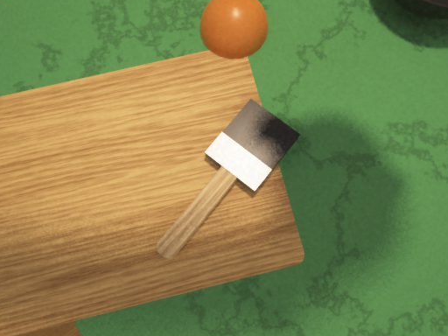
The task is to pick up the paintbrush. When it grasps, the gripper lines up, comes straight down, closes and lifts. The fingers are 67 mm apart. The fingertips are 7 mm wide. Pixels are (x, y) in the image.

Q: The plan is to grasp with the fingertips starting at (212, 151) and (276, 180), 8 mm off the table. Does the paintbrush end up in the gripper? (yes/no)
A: no
